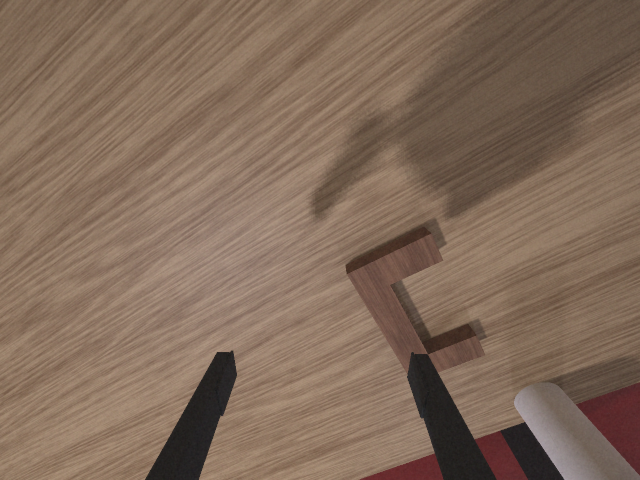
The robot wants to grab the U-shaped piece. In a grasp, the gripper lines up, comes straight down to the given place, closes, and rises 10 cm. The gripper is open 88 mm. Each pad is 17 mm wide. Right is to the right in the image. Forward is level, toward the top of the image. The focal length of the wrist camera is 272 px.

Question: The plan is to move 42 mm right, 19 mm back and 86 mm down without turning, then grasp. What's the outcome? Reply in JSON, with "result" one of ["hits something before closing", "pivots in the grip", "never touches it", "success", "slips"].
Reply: {"result": "never touches it"}

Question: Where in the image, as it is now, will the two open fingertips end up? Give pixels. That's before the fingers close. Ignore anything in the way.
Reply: [319, 297] and [426, 297]
